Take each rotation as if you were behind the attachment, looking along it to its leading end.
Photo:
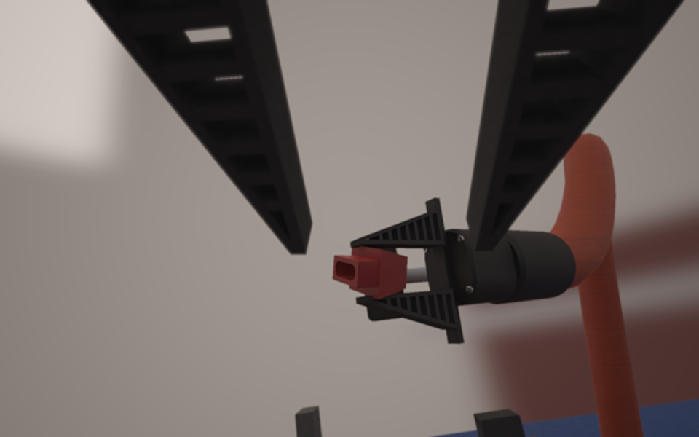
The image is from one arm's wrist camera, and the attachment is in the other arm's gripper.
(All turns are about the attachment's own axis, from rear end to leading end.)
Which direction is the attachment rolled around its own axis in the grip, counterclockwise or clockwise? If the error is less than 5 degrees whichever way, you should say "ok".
Counterclockwise
